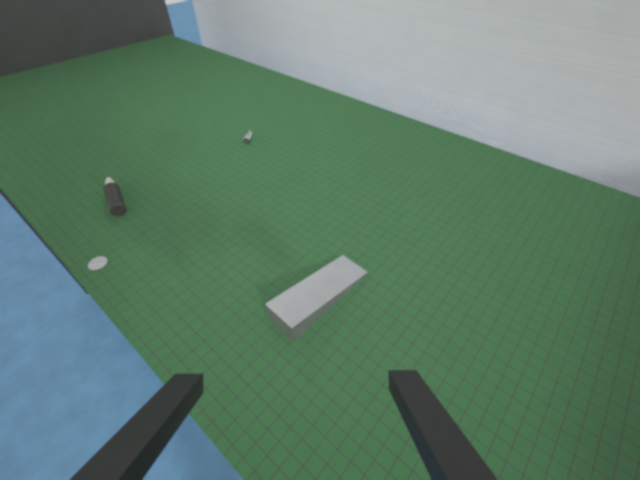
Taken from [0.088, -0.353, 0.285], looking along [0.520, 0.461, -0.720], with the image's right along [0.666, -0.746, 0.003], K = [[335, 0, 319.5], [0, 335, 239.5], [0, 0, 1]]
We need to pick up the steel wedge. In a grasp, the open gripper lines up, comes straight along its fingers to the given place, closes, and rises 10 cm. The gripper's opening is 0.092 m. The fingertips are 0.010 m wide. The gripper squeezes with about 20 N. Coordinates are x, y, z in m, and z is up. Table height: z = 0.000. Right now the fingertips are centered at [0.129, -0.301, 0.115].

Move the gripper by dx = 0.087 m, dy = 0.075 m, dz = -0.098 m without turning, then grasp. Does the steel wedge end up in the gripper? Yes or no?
No

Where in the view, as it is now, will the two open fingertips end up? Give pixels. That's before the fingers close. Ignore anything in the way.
[260, 299] and [357, 298]

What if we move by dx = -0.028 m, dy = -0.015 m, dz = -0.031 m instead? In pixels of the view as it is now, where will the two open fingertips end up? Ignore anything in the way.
[190, 469] and [374, 466]

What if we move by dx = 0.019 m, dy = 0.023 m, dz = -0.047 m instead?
[225, 364] and [364, 362]

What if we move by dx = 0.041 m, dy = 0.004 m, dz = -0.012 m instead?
[263, 334] and [418, 331]

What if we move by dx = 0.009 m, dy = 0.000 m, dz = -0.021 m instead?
[227, 384] and [392, 381]
